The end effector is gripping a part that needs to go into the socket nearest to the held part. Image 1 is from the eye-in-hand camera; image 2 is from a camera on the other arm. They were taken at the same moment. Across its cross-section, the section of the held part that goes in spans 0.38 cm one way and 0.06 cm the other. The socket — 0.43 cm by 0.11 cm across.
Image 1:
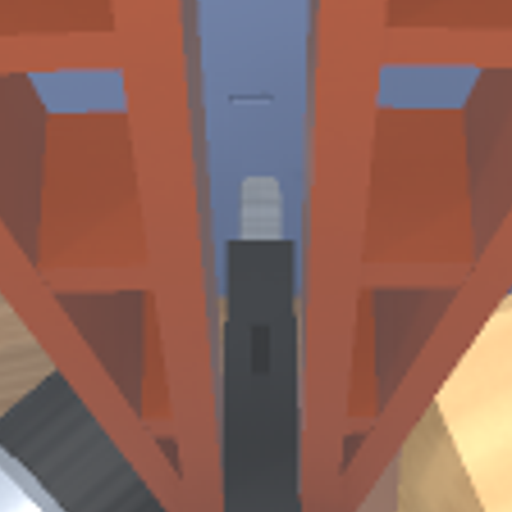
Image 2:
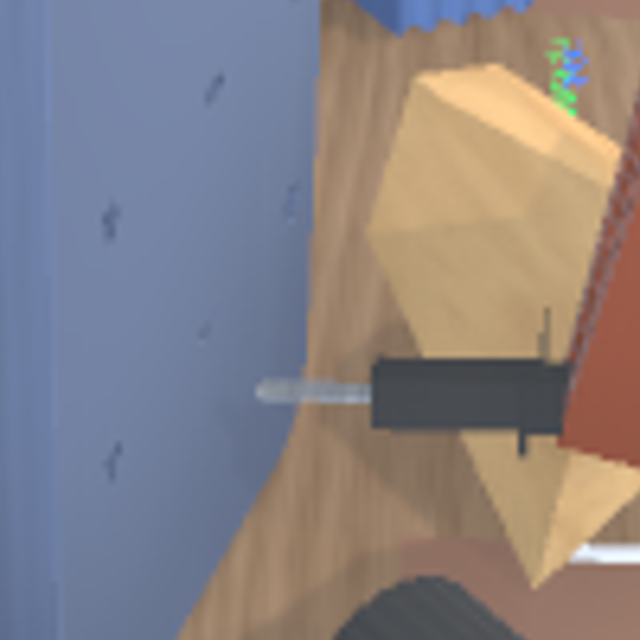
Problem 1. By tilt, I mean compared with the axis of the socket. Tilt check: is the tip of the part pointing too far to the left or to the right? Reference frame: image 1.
left
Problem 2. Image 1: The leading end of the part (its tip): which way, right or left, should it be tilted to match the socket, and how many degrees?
Right, 10°
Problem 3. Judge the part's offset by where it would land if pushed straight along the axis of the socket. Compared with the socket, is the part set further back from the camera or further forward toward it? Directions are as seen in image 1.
Further back
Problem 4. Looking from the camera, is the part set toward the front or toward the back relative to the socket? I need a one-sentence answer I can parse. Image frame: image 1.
It is set toward the back.
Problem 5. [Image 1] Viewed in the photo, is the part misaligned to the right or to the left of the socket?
Right
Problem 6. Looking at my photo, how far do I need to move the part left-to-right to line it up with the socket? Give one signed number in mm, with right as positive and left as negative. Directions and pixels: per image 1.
-2.9 mm
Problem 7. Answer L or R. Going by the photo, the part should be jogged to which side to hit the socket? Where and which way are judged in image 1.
L
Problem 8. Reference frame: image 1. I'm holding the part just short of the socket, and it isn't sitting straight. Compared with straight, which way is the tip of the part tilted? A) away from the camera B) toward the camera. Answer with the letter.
A
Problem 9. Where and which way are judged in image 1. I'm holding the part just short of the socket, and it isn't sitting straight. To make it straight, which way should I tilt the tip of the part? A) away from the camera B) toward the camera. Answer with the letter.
B
